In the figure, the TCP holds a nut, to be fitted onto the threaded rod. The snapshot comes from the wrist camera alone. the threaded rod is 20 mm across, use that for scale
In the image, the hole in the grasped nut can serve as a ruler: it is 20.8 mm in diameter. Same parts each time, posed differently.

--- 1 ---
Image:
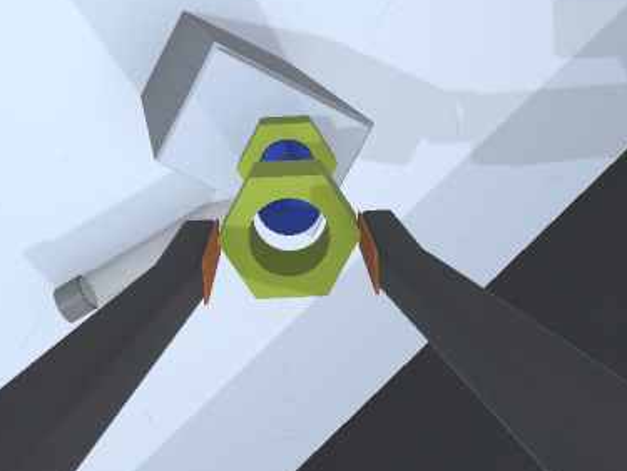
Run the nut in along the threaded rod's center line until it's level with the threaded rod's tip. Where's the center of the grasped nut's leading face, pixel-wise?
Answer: (289, 211)
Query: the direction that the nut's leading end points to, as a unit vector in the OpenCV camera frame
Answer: [-0.02, -0.13, 0.99]

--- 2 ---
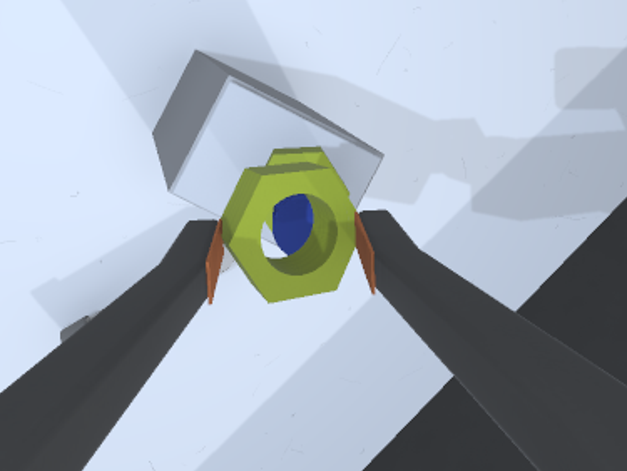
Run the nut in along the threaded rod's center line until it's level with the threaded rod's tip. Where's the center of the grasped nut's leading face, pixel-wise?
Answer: (279, 215)
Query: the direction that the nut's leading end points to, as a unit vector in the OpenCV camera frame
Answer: [-0.36, 0.00, 0.93]

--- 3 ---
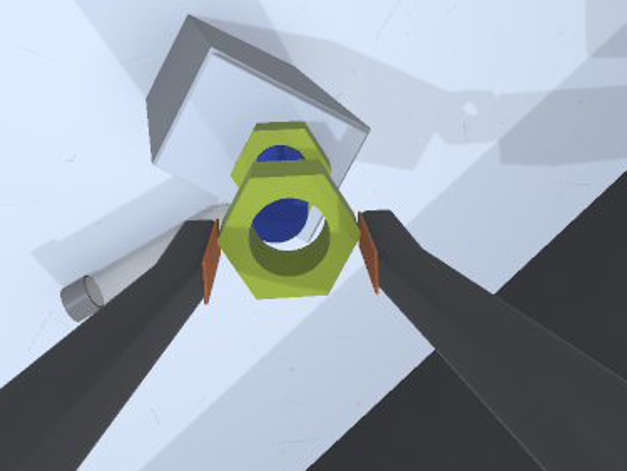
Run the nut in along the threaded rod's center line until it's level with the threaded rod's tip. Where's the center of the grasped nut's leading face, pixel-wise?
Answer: (288, 211)
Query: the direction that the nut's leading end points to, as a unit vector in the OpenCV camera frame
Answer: [-0.05, -0.13, 0.99]
